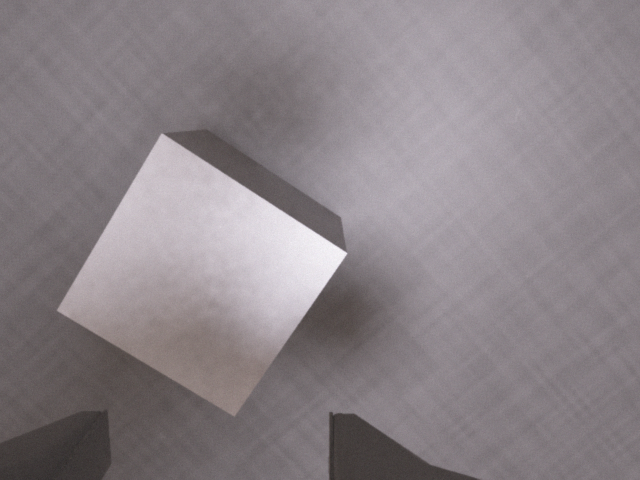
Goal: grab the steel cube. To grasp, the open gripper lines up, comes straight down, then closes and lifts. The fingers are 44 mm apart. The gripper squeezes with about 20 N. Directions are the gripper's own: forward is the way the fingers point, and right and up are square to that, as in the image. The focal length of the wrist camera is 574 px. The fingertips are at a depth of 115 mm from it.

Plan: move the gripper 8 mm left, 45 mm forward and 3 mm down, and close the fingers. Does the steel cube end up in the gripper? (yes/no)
no
